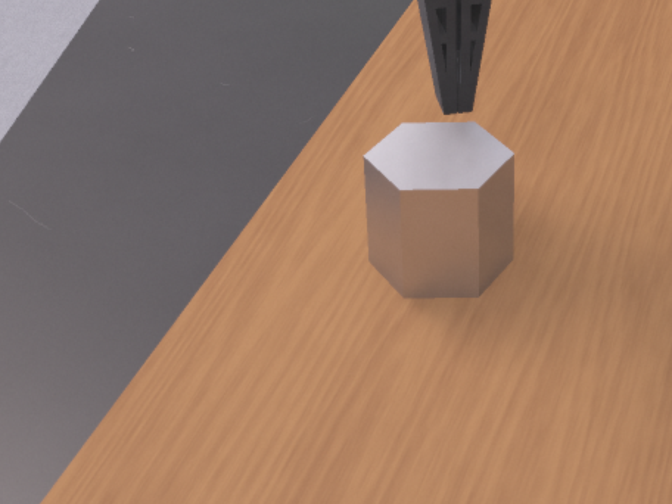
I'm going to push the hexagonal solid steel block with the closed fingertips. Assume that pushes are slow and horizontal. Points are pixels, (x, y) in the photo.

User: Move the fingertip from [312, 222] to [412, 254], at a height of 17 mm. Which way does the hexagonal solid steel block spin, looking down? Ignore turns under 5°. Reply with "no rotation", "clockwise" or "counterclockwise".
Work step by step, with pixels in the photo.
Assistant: In the photo, it goes mostly right.
The center of mass is at [439, 208]. Projected to the push's height, it's at [440, 215].
The push's line passes below the center of mass.
Pushing right, below the center of mass, turns it counterclockwise.
Answer: counterclockwise
